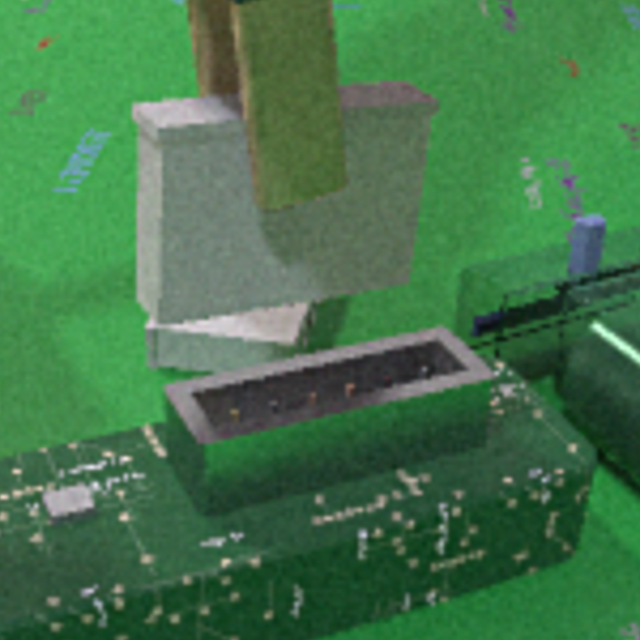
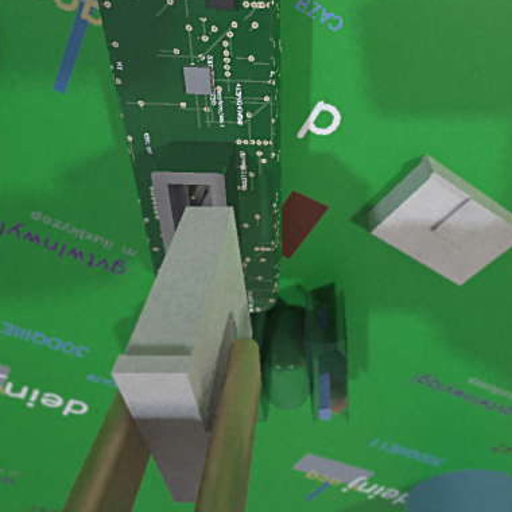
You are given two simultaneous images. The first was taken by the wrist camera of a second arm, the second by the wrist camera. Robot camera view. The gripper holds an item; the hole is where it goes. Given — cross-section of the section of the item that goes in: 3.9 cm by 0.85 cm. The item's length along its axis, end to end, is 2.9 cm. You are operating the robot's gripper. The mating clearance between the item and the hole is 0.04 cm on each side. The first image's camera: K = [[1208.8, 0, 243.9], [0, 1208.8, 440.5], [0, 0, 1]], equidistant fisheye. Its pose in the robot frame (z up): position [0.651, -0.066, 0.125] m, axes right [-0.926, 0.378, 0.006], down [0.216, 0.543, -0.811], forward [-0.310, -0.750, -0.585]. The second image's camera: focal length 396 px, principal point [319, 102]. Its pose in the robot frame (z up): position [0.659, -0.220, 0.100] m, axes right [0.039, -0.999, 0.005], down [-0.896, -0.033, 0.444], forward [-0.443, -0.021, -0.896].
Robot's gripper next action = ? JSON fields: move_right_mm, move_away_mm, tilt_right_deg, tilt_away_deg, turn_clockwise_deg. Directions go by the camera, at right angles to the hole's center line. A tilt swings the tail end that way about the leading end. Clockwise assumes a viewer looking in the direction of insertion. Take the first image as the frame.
{"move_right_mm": 8.5, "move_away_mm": -5.5, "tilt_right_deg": -3, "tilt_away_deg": -1, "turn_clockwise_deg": 3}
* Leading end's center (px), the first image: [276, 292]
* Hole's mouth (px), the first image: [332, 380]
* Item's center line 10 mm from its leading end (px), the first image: [281, 228]
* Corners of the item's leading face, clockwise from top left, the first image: [135, 300], [379, 260], [408, 285], [158, 329]
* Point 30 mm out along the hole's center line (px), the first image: [343, 186]
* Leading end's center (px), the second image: [223, 275]
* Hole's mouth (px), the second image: [197, 251]
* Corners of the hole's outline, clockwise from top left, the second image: [167, 183], [210, 185], [223, 308], [187, 307]
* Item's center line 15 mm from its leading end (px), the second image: [204, 351]
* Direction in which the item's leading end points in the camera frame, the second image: [0.01, -0.49, 0.87]
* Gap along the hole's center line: 11.0 mm
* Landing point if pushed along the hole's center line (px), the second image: [233, 236]
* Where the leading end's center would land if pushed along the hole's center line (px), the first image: [274, 357]
